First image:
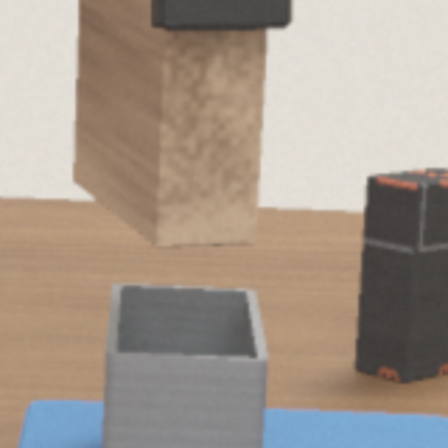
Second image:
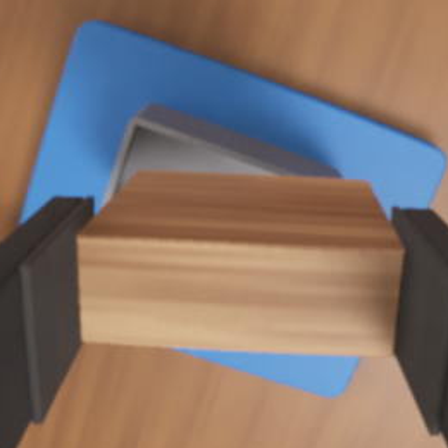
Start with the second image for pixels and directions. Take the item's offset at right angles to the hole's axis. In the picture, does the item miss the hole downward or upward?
It misses upward in the picture.

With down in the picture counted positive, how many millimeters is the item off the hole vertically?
-3.6 mm

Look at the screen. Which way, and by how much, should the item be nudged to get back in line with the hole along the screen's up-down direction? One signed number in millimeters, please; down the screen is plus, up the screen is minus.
+3.6 mm

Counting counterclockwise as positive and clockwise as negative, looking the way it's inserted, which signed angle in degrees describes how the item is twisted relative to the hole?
18.2°

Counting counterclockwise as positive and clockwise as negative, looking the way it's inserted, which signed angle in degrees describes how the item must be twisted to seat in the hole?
-18.2°

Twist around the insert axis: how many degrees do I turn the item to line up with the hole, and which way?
18.2°, clockwise

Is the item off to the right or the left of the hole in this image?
The right

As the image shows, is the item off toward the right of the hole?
Yes

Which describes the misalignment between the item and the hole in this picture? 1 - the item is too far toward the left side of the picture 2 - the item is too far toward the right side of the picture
2

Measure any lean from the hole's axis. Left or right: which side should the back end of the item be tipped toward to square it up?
Right

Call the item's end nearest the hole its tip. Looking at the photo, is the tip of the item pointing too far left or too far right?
It's pointing too far right.

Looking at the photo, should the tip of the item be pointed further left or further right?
It should be pointed further left.
